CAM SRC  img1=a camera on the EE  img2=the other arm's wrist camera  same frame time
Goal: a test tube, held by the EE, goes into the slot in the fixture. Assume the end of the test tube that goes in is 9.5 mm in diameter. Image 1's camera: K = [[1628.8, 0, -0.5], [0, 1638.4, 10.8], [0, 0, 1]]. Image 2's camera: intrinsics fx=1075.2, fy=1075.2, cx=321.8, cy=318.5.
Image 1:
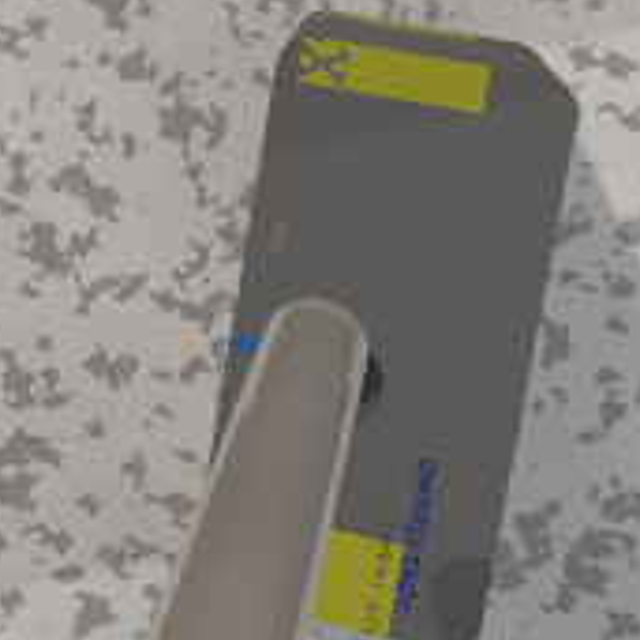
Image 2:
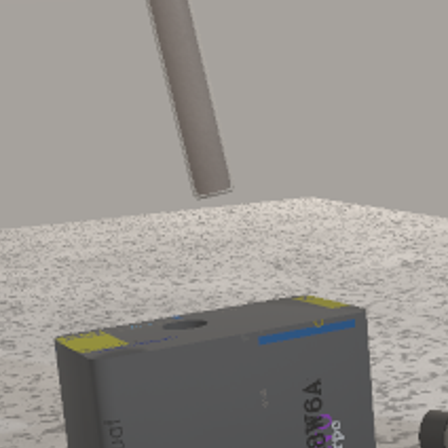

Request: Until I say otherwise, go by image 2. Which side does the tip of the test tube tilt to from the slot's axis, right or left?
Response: right

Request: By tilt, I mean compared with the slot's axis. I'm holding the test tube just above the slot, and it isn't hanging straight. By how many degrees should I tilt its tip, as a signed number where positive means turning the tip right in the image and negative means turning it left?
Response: -8°

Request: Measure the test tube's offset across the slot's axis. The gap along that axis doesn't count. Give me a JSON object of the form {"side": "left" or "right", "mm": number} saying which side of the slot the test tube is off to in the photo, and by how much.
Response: {"side": "right", "mm": 9.4}

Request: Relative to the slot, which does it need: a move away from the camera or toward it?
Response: toward

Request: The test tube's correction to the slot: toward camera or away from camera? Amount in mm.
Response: Toward camera, 6.9 mm.
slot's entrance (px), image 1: (336, 382)
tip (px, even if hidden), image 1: (316, 343)
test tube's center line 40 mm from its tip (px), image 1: (250, 561)
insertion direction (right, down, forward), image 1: [0.23, -0.07, 0.97]
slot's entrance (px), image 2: (184, 324)
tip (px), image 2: (214, 194)
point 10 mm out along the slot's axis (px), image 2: (180, 280)
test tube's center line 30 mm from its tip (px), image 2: (182, 59)
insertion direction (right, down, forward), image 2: [0.08, 0.98, 0.19]
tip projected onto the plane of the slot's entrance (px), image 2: (226, 315)
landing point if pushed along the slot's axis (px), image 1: (327, 276)
